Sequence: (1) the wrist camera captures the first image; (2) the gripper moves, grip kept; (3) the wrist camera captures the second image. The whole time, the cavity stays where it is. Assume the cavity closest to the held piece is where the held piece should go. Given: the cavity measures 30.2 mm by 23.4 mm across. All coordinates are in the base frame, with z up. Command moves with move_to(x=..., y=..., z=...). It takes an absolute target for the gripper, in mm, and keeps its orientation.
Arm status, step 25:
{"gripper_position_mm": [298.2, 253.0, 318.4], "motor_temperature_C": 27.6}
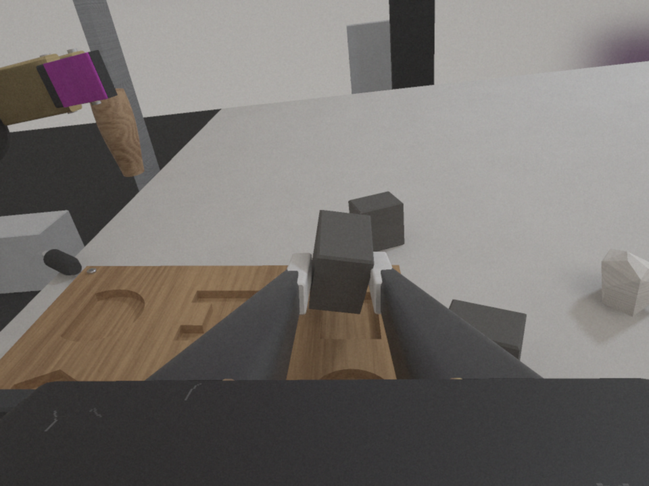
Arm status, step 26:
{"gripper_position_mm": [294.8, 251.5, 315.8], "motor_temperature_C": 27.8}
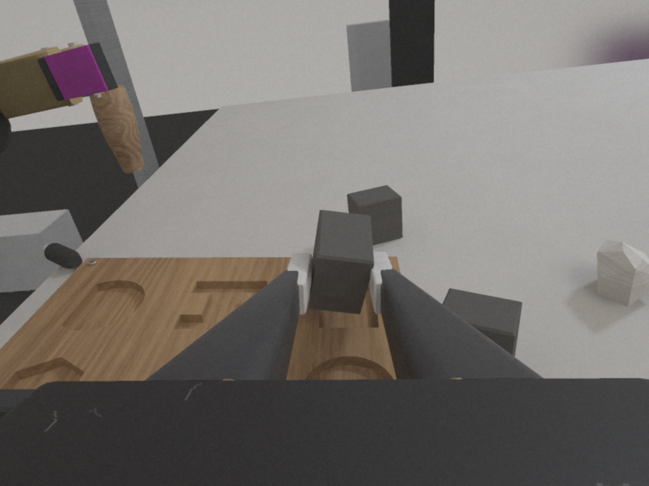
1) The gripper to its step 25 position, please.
move_to(x=298.2, y=253.0, z=318.4)
